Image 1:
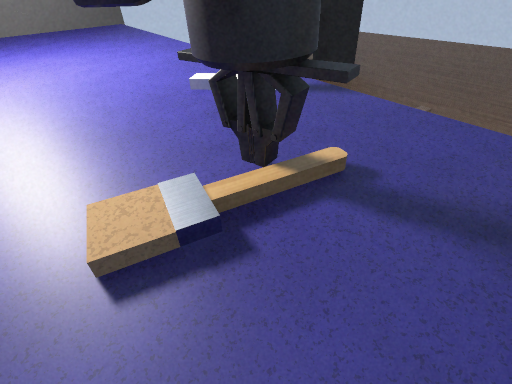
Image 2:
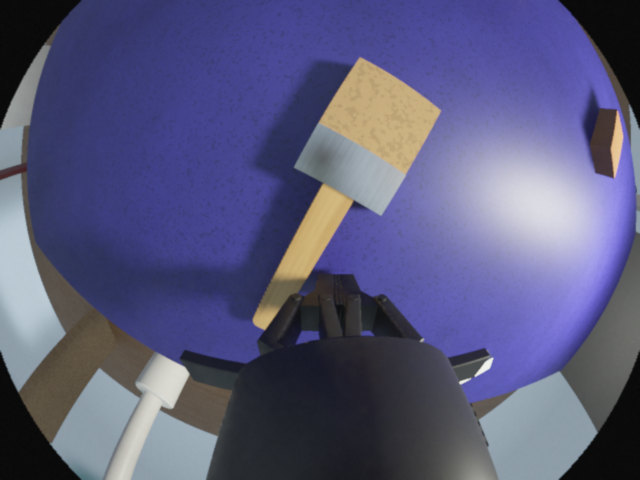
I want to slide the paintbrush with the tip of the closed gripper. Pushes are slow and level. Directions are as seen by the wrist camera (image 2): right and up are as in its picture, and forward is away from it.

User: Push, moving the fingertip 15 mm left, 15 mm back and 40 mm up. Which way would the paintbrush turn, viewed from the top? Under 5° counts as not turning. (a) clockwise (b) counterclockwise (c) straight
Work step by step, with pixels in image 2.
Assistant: The push goes from (335, 286) to (311, 221).
In image 2, it goes mostly up.
The center of mass is at (339, 188).
The push's line passes left of the center of mass.
Pushing up, left of the center of mass, turns it clockwise.
Answer: a
